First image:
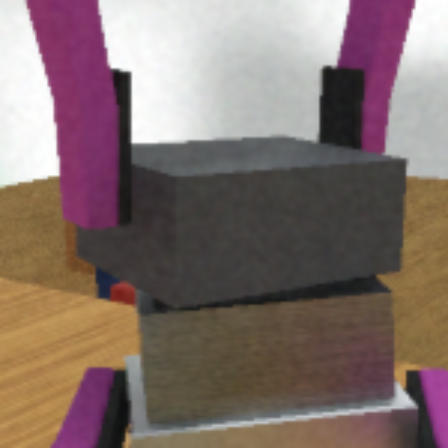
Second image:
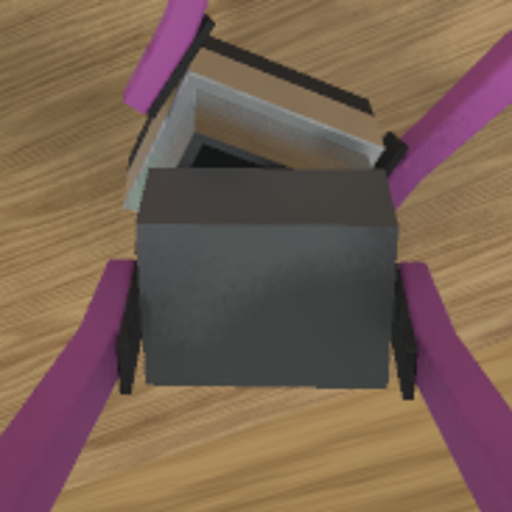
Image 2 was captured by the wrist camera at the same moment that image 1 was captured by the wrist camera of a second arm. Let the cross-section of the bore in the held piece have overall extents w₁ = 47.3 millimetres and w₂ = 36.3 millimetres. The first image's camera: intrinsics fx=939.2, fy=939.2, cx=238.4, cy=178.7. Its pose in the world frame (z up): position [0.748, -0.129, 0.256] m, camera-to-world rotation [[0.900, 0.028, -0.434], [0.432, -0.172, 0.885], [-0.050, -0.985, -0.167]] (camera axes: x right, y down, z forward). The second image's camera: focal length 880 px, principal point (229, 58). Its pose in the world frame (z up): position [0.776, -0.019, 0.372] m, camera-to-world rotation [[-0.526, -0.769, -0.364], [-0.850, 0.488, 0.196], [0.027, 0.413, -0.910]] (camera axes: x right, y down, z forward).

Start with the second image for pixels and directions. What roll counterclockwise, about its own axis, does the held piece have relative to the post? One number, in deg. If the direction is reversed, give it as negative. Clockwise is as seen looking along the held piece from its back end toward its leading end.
25
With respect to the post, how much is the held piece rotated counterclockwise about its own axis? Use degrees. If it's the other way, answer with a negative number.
25
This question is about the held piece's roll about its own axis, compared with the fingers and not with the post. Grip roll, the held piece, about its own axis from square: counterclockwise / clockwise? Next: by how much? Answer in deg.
0°
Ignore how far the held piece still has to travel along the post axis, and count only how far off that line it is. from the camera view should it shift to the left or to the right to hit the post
to the left
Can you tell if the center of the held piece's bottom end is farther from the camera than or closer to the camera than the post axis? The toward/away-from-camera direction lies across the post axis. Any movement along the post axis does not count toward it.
Farther
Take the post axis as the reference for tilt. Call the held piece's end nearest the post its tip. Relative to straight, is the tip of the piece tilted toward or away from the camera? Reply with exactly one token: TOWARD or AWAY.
AWAY
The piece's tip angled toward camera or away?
away
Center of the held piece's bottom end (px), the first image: (236, 264)
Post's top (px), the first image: (253, 278)
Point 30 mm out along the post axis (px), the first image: (245, 128)
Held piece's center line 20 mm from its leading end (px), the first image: (239, 165)
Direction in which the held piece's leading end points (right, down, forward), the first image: [-0.03, 0.99, 0.16]
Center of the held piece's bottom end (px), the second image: (266, 245)
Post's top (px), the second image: (257, 228)
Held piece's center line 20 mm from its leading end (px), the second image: (266, 301)
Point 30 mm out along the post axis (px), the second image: (265, 318)
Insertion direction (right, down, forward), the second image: [-0.03, -0.42, 0.91]
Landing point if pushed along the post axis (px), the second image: (265, 238)
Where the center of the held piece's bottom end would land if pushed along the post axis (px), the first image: (237, 277)
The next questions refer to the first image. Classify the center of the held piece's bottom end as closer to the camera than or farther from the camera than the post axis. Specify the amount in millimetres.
Farther, 1 mm
